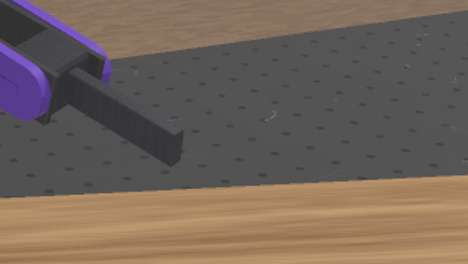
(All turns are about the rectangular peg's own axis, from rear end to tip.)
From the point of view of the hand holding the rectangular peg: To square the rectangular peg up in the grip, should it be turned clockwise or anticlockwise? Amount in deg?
anticlockwise, 12°
